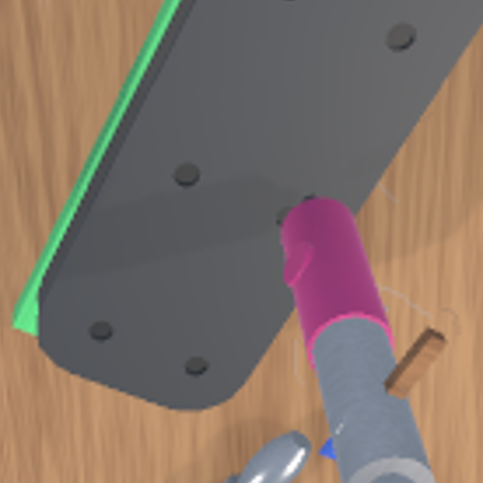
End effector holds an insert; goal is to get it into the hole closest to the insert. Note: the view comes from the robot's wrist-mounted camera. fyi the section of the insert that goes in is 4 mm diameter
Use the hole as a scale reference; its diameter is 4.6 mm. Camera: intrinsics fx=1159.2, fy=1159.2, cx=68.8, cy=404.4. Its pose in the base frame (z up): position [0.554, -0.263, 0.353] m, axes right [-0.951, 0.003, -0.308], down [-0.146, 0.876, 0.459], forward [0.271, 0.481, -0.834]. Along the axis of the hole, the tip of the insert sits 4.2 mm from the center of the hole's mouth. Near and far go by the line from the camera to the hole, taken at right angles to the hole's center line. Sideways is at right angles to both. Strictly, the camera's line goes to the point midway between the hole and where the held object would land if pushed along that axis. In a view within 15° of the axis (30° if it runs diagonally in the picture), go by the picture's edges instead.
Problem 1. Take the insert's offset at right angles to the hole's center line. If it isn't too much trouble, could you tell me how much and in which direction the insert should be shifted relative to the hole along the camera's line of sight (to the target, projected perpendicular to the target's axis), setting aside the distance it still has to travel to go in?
3.2 mm away from the camera
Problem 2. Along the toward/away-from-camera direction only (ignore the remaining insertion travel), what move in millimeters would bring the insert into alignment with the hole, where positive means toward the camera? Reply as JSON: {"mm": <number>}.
{"mm": -3.2}
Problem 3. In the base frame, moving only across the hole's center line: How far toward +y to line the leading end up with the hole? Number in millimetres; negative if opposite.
4.6
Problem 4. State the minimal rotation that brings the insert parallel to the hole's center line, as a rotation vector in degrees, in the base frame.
[1, -2, 1]
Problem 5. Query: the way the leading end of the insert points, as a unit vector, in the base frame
[0.27, -0.16, -0.95]
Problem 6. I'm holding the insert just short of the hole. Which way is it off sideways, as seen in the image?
Right.
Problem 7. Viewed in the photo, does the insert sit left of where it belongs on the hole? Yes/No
No
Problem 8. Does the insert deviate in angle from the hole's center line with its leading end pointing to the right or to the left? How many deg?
2° right
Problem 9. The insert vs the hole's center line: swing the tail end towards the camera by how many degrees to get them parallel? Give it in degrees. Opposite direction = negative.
0
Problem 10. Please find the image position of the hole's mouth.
[288, 217]
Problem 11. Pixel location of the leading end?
[310, 204]
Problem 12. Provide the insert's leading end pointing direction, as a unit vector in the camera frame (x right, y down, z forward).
[0.03, -0.62, 0.79]
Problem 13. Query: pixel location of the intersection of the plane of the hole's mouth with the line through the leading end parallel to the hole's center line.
[306, 193]
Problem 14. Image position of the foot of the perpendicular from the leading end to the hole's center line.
[292, 228]
